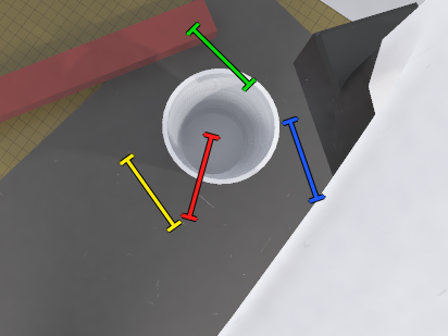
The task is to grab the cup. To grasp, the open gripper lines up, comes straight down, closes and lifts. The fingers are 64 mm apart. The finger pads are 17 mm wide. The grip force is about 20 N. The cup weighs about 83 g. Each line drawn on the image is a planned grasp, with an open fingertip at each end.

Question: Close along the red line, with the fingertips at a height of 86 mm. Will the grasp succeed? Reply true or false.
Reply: true
